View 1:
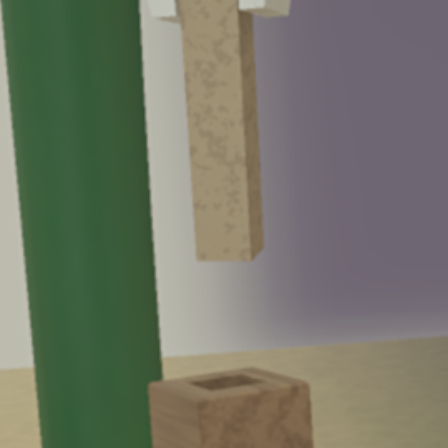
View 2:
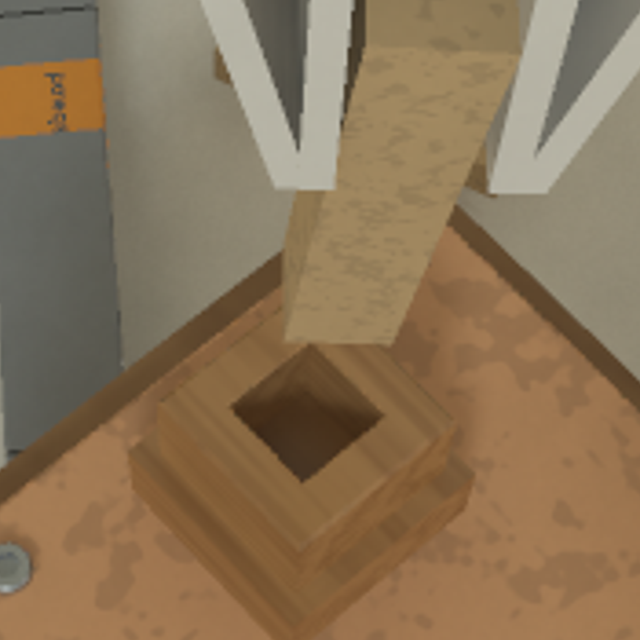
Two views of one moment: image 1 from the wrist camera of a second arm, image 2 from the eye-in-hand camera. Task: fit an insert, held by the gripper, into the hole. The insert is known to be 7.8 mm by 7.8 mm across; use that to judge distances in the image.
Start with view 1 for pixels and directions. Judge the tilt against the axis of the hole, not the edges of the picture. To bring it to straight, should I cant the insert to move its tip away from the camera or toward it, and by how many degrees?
Tip toward the camera, 9.1°
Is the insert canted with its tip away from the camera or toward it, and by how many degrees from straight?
Tip away from the camera, 9.1°
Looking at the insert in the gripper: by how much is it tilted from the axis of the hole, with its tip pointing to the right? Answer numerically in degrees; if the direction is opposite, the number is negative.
-0.7
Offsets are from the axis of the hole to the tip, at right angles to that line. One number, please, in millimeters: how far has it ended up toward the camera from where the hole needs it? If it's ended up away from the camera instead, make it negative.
-1 mm
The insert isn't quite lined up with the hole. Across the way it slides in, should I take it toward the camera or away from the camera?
toward
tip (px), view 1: (230, 254)
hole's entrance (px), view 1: (227, 381)
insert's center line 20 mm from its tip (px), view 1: (222, 112)
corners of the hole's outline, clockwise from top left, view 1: (185, 382), (241, 373), (269, 381), (212, 390)
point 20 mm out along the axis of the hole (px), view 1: (216, 241)
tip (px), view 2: (337, 292)
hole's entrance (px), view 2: (307, 410)
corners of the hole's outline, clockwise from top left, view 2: (229, 405), (311, 340), (385, 415), (303, 482)
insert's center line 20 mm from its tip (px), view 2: (372, 187)
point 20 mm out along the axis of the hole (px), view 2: (318, 294)
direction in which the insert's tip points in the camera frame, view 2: [-0.09, 0.14, 0.99]
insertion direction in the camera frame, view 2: [-0.03, 0.29, 0.96]
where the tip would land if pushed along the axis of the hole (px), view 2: (325, 395)
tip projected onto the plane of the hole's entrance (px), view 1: (239, 379)
